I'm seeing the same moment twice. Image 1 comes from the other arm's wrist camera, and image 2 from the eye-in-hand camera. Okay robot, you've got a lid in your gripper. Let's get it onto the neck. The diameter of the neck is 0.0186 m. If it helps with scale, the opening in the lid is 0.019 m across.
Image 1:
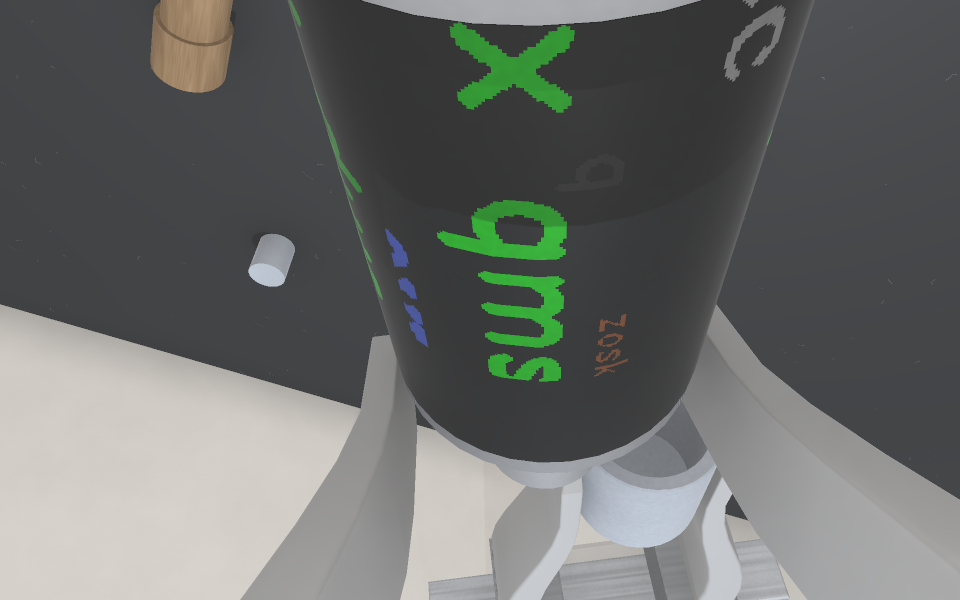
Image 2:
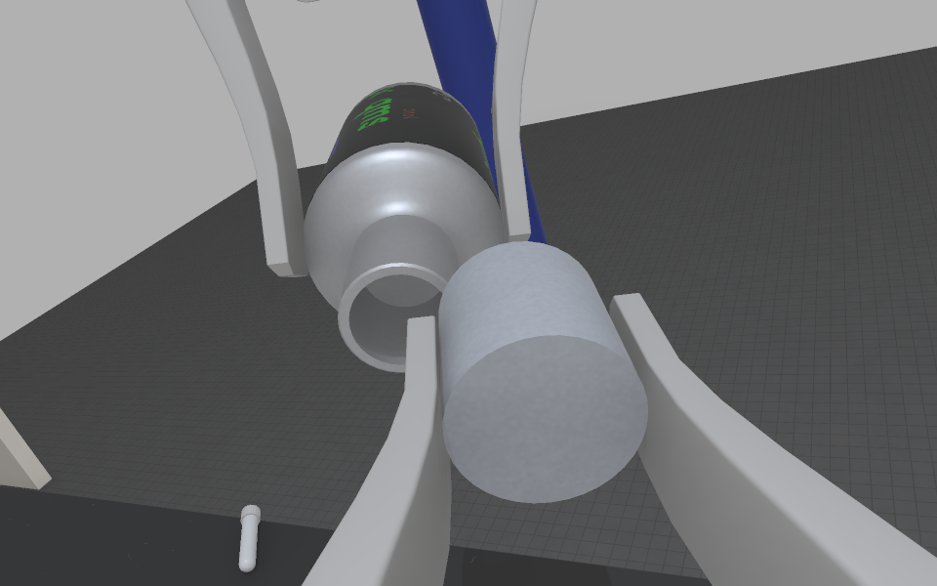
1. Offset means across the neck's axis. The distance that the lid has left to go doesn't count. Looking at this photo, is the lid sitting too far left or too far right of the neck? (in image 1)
It's sitting too far right.
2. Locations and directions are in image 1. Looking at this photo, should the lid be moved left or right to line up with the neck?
It should be moved left.
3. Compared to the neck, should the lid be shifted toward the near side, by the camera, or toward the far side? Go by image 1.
Toward the near side, 5.8 mm.
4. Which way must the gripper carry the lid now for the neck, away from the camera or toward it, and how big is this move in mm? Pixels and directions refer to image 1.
Toward the camera, 5.8 mm.
